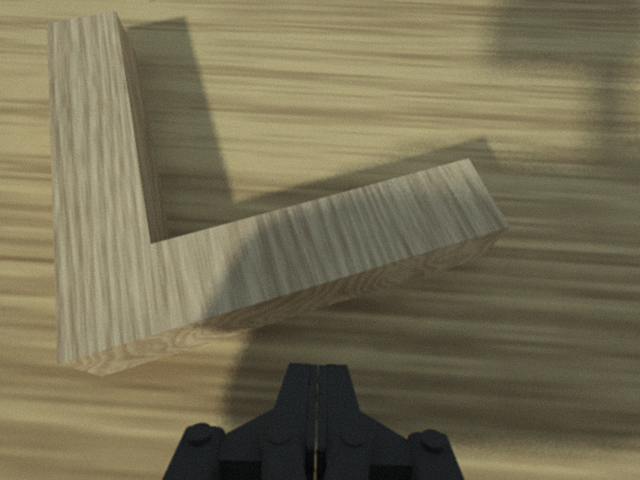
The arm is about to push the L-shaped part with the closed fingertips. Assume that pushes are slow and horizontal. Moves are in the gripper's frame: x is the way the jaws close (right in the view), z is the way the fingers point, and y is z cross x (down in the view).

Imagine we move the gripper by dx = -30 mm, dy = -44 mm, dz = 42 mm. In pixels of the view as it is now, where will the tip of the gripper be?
[233, 188]

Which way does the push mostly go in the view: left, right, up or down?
up

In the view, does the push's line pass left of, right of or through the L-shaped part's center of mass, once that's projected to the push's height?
Right of it

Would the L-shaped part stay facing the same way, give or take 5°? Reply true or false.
false

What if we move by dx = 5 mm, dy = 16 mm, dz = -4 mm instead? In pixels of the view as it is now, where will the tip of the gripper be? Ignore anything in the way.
[333, 449]
